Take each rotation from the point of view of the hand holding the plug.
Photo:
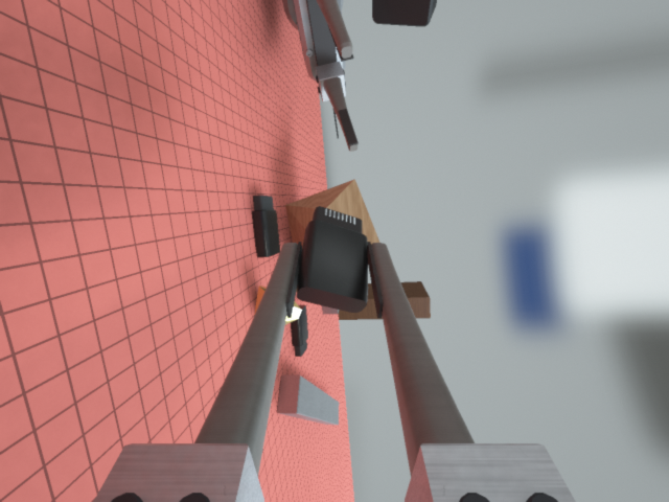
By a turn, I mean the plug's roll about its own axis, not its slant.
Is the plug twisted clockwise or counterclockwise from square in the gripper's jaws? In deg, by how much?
Clockwise, 21°

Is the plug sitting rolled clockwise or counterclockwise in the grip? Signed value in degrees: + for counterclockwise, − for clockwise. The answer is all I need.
-21
